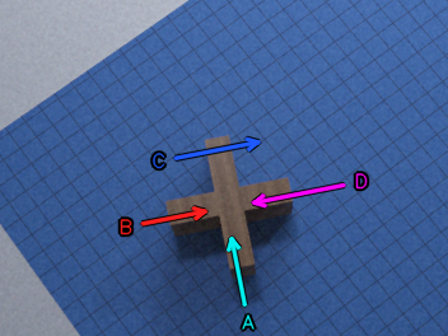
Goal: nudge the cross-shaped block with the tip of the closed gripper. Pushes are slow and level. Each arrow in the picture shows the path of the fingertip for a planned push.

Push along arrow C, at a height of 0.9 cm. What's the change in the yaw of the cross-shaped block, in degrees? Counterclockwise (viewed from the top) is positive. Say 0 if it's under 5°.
-43
